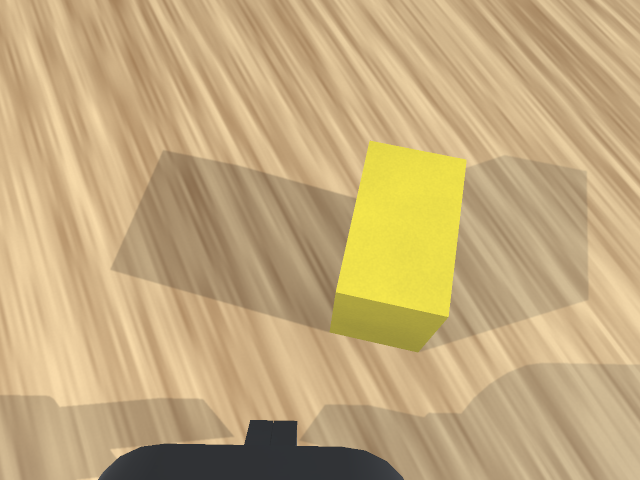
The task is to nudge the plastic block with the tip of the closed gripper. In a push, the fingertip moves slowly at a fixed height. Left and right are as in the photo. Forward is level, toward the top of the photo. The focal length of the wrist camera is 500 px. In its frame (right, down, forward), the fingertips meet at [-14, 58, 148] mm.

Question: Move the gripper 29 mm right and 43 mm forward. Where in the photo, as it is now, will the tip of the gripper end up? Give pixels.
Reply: [364, 300]

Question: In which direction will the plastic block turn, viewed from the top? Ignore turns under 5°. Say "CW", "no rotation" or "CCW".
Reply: no rotation
